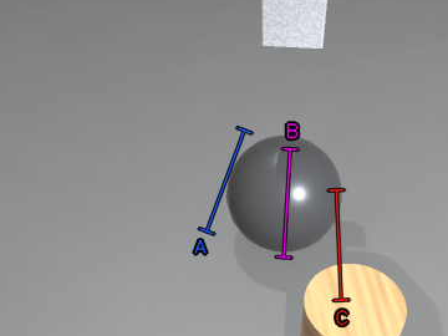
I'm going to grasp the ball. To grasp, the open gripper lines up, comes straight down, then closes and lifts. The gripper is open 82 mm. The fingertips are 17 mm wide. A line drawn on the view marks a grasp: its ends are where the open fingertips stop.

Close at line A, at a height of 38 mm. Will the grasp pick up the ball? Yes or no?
No
